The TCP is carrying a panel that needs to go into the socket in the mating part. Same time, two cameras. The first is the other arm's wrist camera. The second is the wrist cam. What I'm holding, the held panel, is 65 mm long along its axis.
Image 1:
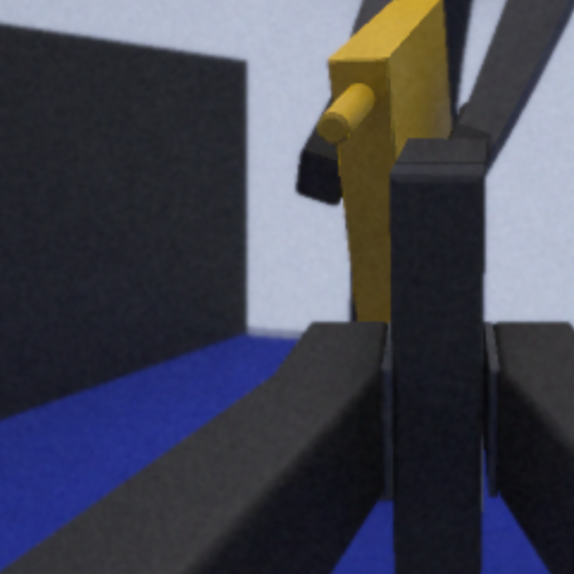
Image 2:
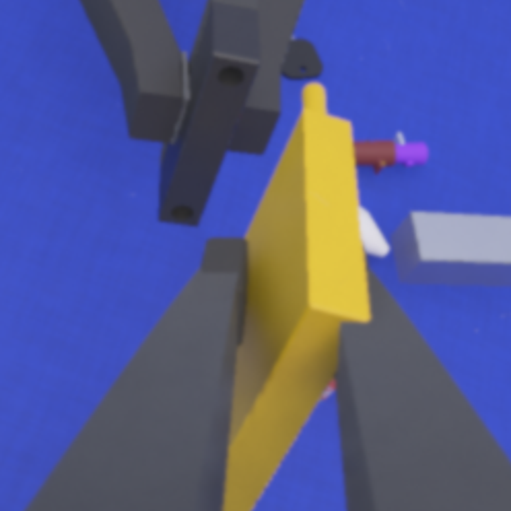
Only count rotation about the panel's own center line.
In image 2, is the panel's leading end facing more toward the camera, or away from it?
Away
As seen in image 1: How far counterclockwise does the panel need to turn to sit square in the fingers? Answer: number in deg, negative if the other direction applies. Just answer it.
-20
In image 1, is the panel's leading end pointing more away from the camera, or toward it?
Toward
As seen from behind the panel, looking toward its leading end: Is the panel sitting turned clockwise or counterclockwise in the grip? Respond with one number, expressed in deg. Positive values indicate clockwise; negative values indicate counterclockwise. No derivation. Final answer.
20
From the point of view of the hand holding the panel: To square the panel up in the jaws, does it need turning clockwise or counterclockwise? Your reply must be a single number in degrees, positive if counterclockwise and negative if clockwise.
20
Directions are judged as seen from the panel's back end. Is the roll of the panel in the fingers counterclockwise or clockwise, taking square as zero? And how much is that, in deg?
Clockwise, 20 deg
